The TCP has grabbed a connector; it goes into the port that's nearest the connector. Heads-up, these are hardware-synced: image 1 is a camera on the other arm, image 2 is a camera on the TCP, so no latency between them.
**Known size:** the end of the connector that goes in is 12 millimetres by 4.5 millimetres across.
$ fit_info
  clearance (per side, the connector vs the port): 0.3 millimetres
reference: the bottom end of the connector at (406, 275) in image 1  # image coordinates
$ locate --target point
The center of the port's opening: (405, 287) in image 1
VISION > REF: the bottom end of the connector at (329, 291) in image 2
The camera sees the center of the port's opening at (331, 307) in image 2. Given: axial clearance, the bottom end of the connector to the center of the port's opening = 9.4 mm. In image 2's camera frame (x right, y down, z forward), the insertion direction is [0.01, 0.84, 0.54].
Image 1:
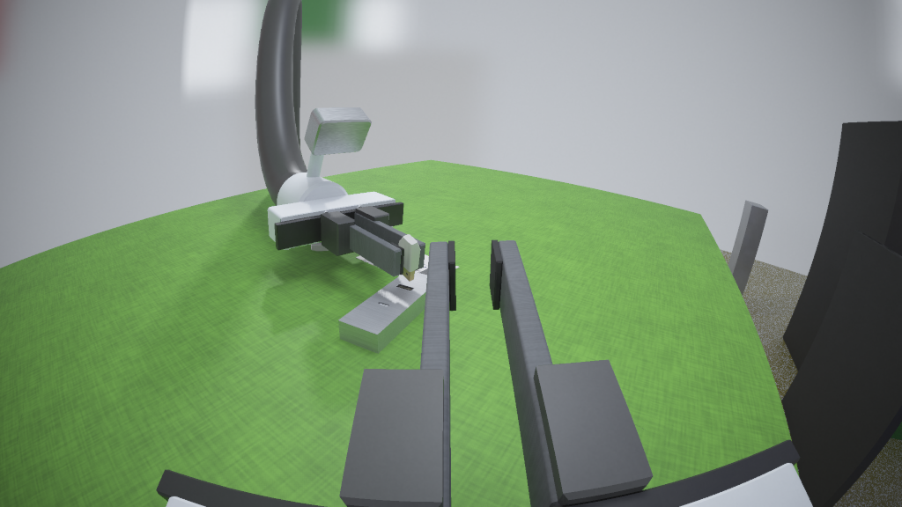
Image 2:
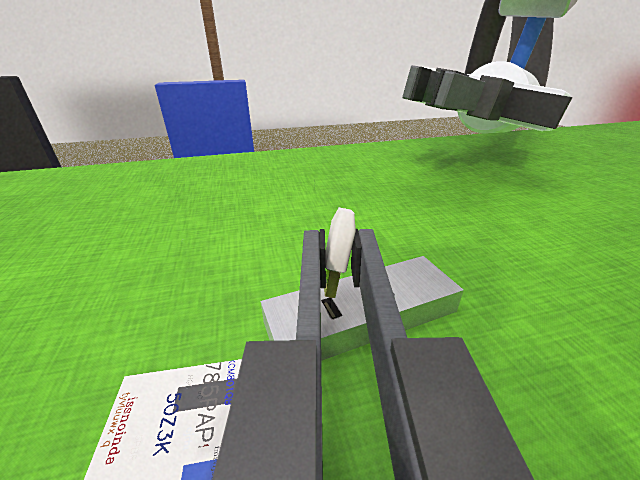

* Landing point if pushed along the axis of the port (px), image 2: (328, 307)
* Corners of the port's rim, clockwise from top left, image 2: (320, 300), (331, 297), (342, 316), (331, 319)

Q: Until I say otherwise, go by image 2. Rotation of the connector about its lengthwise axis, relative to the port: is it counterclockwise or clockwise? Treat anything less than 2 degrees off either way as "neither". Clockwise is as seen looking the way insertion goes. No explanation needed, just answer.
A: Clockwise

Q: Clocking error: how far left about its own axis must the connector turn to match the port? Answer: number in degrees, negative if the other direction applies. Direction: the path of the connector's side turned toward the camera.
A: -22
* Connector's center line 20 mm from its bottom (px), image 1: (408, 256)
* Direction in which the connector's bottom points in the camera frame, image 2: [-0.19, 0.95, 0.24]

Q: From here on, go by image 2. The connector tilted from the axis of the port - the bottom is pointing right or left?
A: Left

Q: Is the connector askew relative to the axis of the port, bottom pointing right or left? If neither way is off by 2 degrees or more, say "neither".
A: Left
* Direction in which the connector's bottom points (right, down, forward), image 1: [-0.15, 0.72, 0.67]
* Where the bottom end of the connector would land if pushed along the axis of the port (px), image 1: (406, 287)

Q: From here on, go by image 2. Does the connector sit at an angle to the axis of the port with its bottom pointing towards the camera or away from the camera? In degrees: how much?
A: 19 degrees towards
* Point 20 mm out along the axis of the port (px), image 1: (405, 262)
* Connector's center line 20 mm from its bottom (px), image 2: (338, 247)

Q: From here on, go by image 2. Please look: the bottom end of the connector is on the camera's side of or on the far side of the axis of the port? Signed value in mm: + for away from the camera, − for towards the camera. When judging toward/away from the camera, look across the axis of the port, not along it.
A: 0
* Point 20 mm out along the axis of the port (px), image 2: (332, 272)

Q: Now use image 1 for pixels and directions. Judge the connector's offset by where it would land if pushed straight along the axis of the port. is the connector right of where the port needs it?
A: yes

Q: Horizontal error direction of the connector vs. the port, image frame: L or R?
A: R
